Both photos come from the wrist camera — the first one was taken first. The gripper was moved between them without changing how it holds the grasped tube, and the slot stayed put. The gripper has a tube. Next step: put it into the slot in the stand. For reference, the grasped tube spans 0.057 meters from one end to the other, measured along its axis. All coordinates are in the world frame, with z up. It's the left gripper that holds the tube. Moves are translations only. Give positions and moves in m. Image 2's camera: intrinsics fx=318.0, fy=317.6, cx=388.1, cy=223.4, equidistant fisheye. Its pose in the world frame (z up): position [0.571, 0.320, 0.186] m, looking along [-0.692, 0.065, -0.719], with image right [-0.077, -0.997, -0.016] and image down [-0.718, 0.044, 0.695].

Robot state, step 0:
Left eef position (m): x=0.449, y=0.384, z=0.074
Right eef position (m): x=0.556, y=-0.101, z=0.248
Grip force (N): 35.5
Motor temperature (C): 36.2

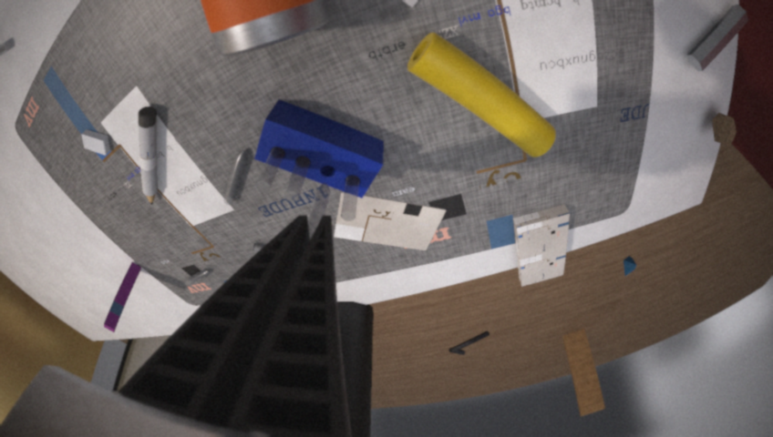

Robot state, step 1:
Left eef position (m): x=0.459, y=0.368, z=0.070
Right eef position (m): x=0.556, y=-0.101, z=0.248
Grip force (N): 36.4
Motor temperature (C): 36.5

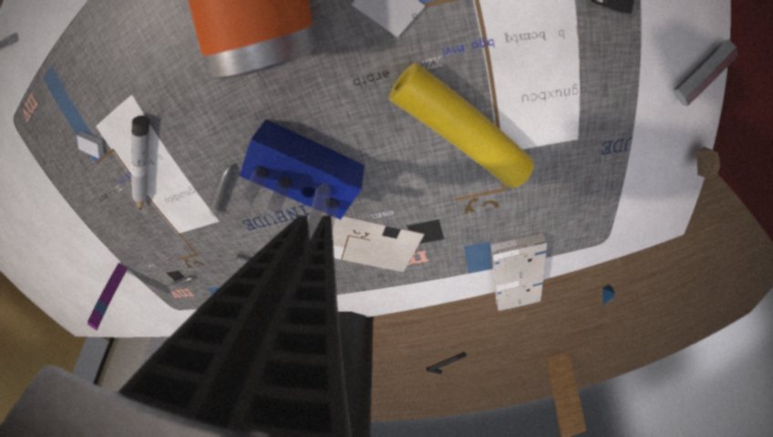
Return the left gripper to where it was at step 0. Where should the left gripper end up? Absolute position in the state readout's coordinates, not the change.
x=0.449, y=0.384, z=0.074

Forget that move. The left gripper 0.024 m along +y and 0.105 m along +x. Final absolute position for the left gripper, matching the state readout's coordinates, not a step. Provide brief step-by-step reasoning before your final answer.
Now at x=0.459, y=0.368, z=0.070
Move by x=0.105, y=0.024, z=0.000
x: 0.459 + 0.105 = 0.564
y: 0.368 + 0.024 = 0.392
z: 0.070 + 0.000 = 0.070
Answer: x=0.564, y=0.392, z=0.070
